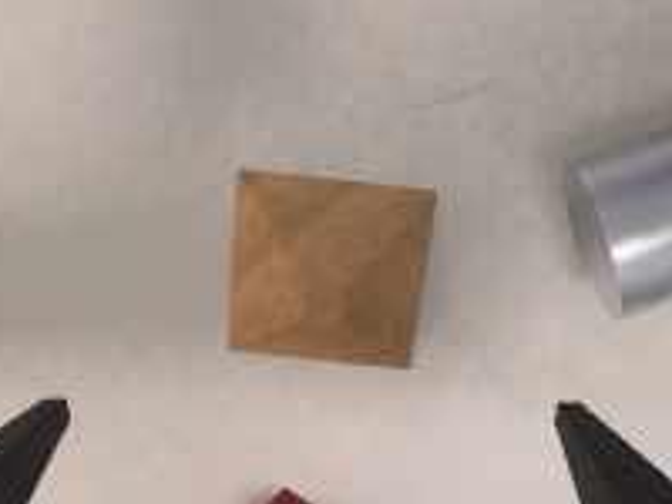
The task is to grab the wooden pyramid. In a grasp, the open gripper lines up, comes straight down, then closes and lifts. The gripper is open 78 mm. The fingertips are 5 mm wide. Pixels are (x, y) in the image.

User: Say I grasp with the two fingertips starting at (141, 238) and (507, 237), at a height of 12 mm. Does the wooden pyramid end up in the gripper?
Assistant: No.
